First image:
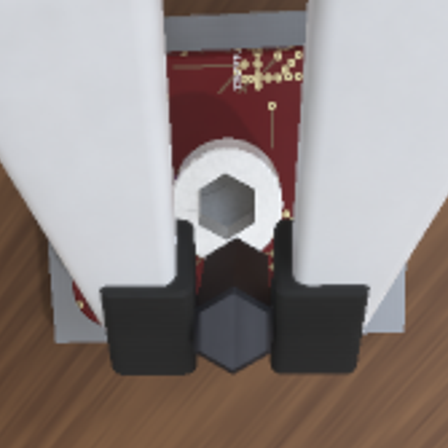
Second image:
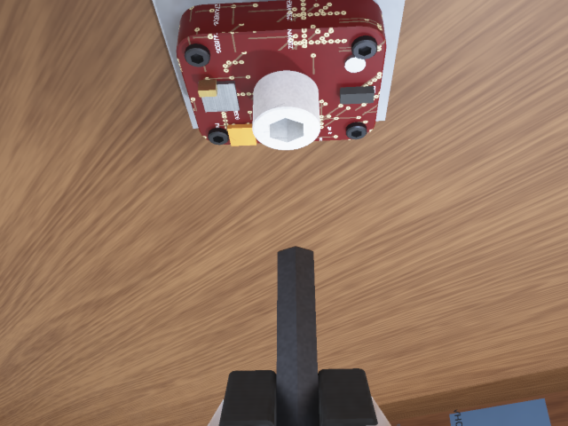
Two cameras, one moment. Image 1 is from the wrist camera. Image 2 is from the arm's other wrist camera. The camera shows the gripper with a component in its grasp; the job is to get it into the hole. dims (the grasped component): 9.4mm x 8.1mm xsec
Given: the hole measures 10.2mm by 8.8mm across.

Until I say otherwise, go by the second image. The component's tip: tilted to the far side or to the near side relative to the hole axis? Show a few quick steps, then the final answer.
Tip at [295, 254]
30 mm back along its center line: [297, 387]
If it were straight, that would be at [298, 389]
The difference has a component of 1.8 px to the near side
At about 1.06 px/mm, that's 1.8 / 1.06 = 1.7 mm
Its tail end leans asin(1.7 / 30) = 3° that way, so its tip points to the far side
=> Far side

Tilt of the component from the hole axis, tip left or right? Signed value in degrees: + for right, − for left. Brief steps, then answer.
Tip at [295, 254]
30 mm back along its center line: [297, 387]
If it were straight, that would be at [298, 389]
The difference has a component of 0.9 px left
At about 4.99 px/mm, that's 0.9 / 4.99 = 0.2 mm
Its tail end leans asin(0.2 / 30) = 0° that way
=> 0

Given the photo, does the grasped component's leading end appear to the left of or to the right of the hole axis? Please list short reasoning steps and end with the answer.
Tip at [295, 254], hole at [286, 130]
Gap along the axis ≈ 33.6 mm
Pushed straight in, it lands at [293, 137]
Its miss has a component of 6.8 px right
Scale that way ≈ 3.88 px/mm
Offset = 6.8 / 3.88 = 1.8 mm
=> Right

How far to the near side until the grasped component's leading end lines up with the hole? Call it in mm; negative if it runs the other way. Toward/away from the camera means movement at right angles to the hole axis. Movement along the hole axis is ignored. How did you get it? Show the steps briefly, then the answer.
Tip at [295, 254], hole at [286, 130]
Gap along the axis ≈ 33.6 mm
Pushed straight in, it lands at [293, 137]
Its miss has a component of 7.2 px to the far side
Scale that way ≈ 2.42 px/mm
Offset = 7.2 / 2.42 = 3.0 mm
=> 3.0
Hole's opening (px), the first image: [226, 207]
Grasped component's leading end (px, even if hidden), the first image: [236, 272]
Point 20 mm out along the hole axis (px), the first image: [224, 230]
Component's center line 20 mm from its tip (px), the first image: [235, 298]
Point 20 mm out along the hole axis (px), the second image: [287, 197]
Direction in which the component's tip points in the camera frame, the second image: [0.00, -0.84, 0.55]
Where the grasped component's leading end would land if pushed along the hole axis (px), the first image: [237, 226]

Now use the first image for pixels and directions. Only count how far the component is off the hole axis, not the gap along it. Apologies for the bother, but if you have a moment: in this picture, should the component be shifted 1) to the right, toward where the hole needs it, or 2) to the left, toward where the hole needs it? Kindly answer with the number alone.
2

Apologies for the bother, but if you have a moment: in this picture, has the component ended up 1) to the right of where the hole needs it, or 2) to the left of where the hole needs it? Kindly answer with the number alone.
1

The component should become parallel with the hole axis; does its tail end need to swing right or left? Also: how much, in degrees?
0°
